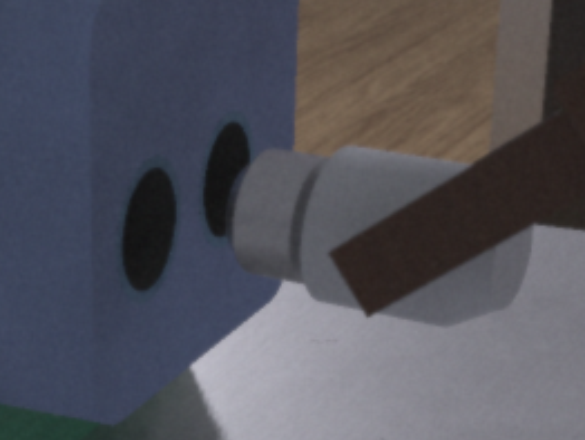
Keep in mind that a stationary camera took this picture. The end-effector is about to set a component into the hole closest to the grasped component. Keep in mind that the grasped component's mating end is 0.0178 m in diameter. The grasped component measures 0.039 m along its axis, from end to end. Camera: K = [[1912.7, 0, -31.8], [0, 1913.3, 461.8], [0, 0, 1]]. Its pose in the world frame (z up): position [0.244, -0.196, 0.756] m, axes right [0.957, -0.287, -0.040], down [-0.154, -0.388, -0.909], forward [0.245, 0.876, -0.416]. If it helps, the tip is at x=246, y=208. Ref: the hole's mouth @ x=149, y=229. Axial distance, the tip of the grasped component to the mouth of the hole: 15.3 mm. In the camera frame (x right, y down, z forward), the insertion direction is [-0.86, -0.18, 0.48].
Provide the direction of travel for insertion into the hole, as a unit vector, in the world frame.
[-0.68, 0.74, 0.00]
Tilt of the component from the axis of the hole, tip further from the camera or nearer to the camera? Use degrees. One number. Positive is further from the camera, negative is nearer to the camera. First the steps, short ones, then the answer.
Tip at x=246, y=208
30 mm back along its center line: x=446, y=244
If it were straight, that would be at x=453, y=234
The difference has a component of 4.7 px nearer to the camera
At about 2.09 px/mm, that's 4.7 / 2.09 = 2.2 mm
Its rear end leans asin(2.2 / 30) = 4° that way, so its tip points further from the camera
=> 4
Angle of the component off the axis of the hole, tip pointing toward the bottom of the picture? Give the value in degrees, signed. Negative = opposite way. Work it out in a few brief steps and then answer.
Tip at x=246, y=208
30 mm back along its center line: x=446, y=244
If it were straight, that would be at x=453, y=234
The difference has a component of 10.7 px toward the bottom of the picture
At about 7.54 px/mm, that's 10.7 / 7.54 = 1.4 mm
Its rear end leans asin(1.4 / 30) = 3° that way, so its tip points toward the top of the picture
=> -3
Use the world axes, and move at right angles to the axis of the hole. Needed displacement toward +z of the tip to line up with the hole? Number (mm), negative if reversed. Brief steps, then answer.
Move toward the bottom of the picture ≈ 4.9 mm, along [-0.24, -0.22, -0.95]
Move further from the camera ≈ 1.9 mm, along [0.70, 0.64, -0.33]
z: 4.9 × -0.95 + 1.9 × -0.33 = -5.3 mm
=> -5.3
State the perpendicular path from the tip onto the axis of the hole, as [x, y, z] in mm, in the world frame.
[0.1, 0.1, -5.2]
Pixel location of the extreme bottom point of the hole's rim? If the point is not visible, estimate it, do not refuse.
x=140, y=291
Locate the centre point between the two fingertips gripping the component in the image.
x=405, y=246
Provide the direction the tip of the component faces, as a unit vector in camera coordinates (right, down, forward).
[-0.81, -0.23, 0.54]
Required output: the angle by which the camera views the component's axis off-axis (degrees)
64°
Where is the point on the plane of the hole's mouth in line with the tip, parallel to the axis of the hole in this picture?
x=148, y=195
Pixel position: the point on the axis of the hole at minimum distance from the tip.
x=246, y=243
